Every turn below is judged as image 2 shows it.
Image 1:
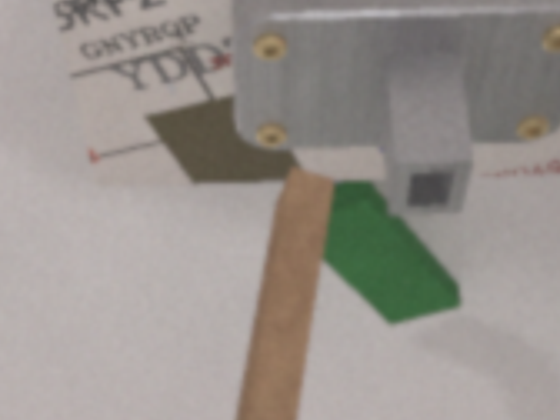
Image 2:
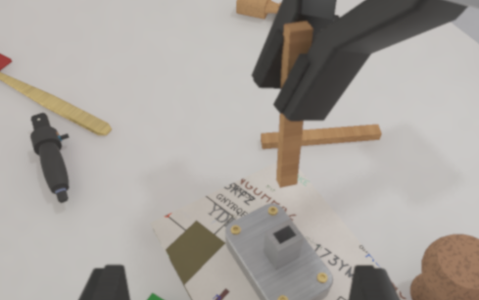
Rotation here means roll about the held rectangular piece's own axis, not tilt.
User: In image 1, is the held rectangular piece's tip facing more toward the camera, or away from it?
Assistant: Away

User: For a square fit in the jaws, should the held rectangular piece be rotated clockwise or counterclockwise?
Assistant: Counterclockwise

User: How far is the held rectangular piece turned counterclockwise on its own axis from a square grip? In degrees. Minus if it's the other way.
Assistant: -13
